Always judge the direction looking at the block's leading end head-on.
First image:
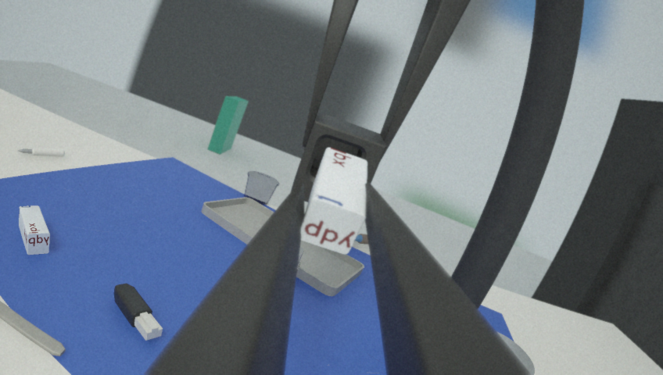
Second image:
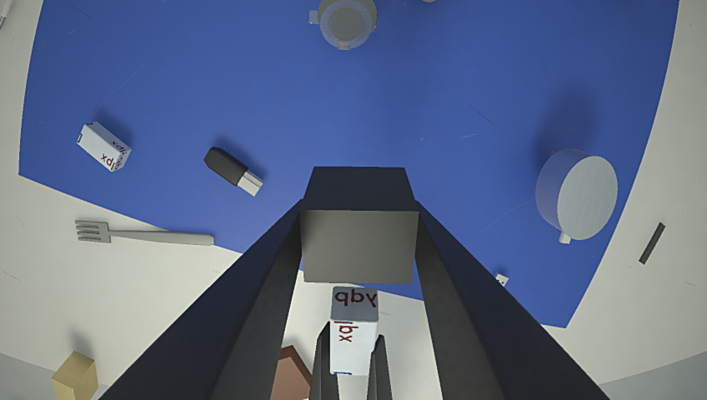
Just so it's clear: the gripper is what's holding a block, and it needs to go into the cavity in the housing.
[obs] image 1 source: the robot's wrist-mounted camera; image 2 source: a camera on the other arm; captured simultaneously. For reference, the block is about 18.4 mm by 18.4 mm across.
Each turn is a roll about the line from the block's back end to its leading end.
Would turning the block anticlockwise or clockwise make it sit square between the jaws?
Clockwise
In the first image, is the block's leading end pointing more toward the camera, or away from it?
Away
